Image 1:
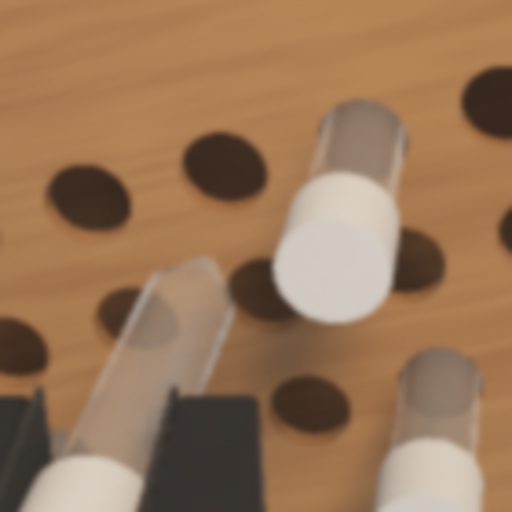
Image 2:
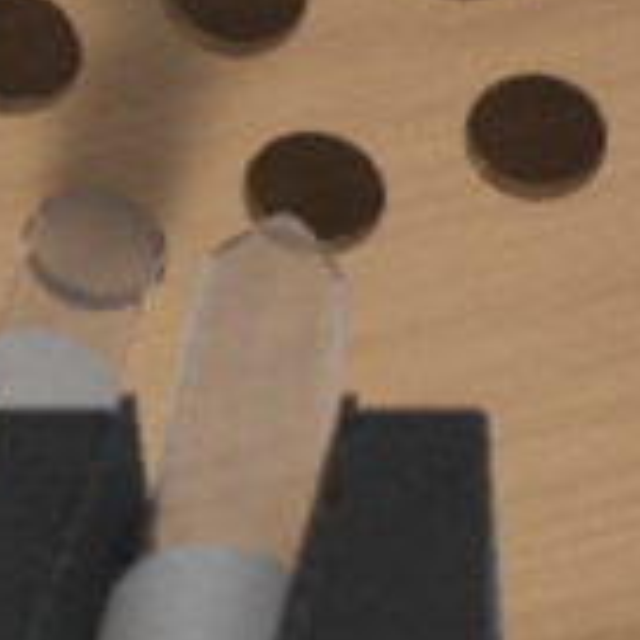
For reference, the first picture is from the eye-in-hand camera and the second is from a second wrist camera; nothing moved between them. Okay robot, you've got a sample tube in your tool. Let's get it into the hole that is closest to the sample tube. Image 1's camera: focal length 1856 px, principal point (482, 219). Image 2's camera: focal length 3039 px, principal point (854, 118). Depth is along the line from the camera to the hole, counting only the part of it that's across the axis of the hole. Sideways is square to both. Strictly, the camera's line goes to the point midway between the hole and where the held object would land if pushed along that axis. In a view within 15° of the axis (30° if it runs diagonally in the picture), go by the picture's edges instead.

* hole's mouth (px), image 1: (223, 172)
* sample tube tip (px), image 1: (205, 266)
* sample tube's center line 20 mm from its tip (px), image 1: (158, 370)
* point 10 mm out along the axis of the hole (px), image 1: (207, 215)
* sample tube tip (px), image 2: (283, 229)
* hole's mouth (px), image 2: (314, 194)
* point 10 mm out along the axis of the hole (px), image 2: (294, 269)
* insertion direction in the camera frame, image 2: [-0.04, -0.45, 0.89]
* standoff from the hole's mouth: 13 mm
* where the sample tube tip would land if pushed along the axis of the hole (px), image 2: (309, 135)
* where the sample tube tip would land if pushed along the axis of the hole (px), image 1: (225, 209)
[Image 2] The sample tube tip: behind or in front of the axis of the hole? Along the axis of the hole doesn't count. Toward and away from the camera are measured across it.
in front
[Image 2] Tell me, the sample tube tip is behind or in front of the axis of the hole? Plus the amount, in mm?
in front, 4 mm
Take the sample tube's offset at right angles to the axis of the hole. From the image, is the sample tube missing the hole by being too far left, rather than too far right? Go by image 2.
Yes
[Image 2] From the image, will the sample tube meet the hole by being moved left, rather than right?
No
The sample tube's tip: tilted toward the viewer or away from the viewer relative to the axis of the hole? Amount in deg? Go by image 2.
away, 1°
